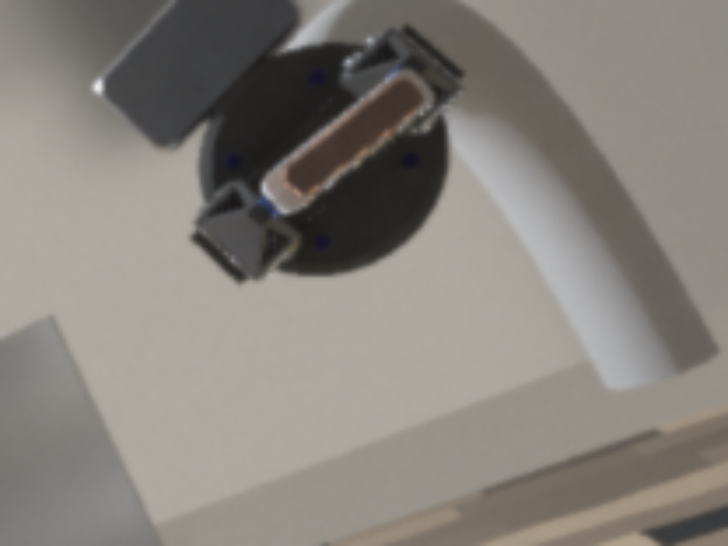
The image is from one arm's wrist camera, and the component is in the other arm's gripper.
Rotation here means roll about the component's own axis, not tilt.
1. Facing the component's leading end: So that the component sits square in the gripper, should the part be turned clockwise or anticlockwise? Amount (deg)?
6 deg anticlockwise

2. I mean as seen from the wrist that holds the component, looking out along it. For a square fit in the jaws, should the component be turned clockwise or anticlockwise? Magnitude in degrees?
6 deg clockwise
